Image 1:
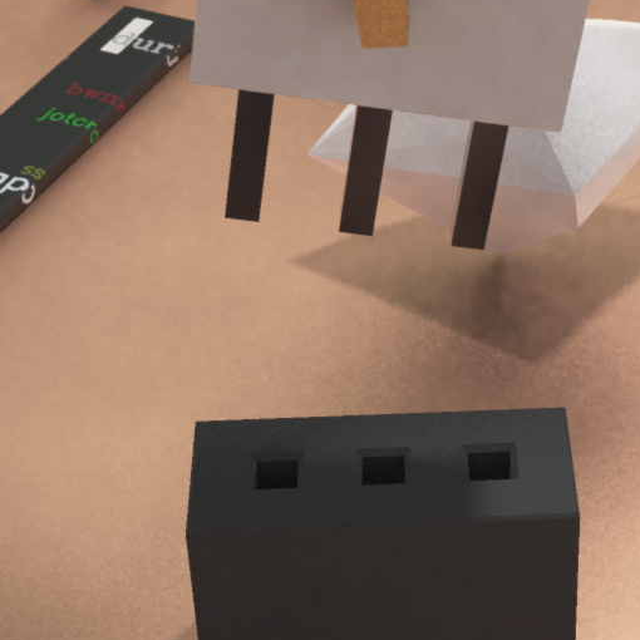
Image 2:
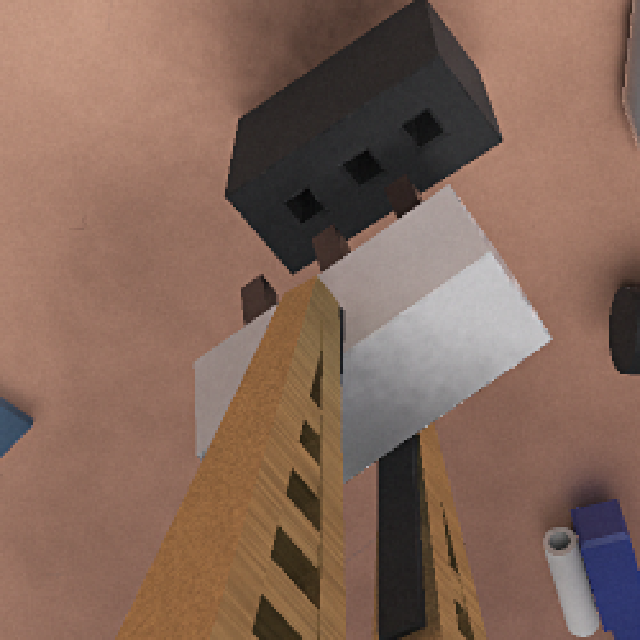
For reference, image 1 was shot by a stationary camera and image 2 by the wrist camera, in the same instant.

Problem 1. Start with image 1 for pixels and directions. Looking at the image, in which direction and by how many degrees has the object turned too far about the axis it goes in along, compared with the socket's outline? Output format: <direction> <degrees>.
clockwise 2
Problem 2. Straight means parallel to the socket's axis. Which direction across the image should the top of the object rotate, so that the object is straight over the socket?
Left
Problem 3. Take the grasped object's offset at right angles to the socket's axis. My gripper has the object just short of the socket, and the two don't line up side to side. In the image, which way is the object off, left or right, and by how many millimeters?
Left, 2 mm
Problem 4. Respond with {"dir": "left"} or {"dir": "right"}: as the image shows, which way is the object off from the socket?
{"dir": "left"}
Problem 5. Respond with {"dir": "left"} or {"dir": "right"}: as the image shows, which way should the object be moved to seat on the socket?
{"dir": "right"}
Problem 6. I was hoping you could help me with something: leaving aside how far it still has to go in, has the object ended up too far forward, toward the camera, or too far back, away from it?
back
